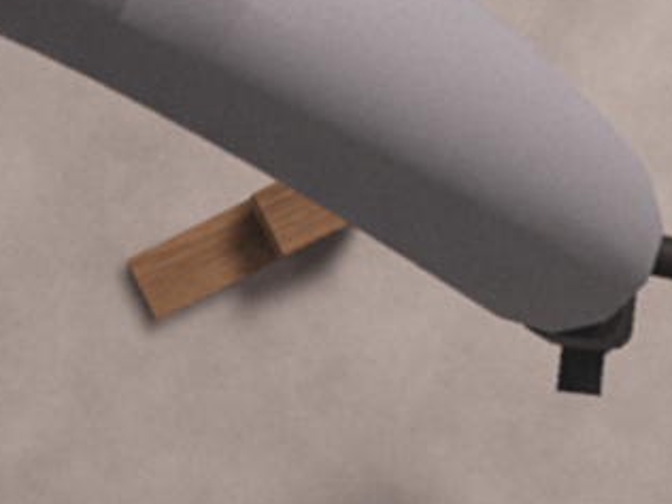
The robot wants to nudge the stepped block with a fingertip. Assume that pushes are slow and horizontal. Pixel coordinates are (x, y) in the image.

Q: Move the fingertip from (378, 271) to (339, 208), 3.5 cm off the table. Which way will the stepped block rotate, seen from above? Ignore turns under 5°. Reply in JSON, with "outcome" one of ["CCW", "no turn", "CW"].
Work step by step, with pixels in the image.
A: In the image, it goes mostly up.
The center of mass is at (282, 219). Projected to the push's height, it's at (285, 215).
The push's line passes right of the center of mass.
Pushing up, right of the center of mass, turns it counterclockwise.
Answer: {"outcome": "CCW"}
